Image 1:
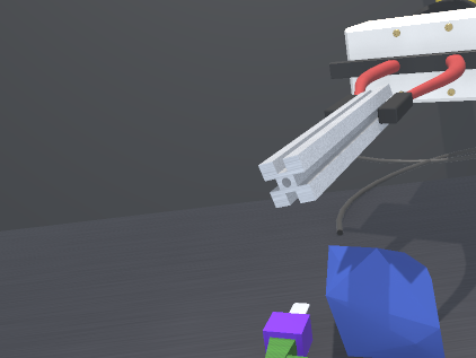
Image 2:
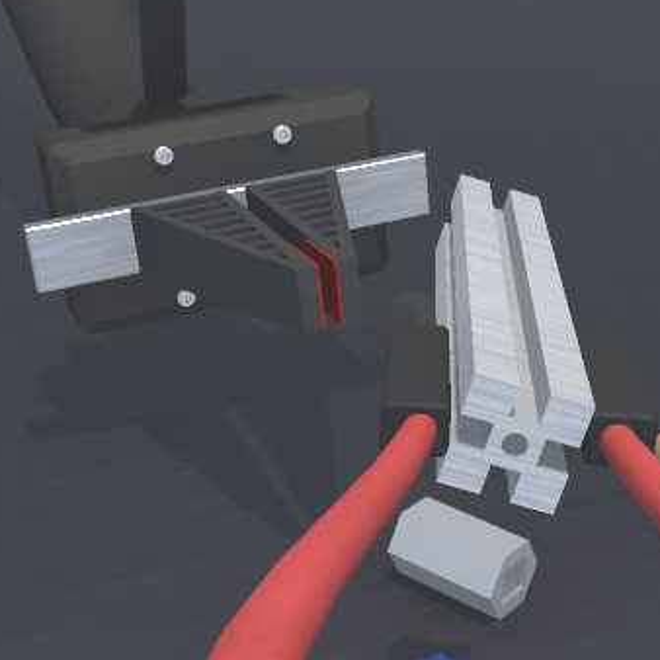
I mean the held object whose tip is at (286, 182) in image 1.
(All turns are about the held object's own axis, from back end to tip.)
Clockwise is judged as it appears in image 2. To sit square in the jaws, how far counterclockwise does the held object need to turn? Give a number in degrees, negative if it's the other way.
+14
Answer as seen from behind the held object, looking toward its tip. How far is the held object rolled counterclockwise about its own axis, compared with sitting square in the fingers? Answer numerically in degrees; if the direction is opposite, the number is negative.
-14
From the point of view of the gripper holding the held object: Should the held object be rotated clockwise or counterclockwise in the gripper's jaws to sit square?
counterclockwise
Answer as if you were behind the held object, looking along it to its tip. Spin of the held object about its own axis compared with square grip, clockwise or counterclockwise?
clockwise
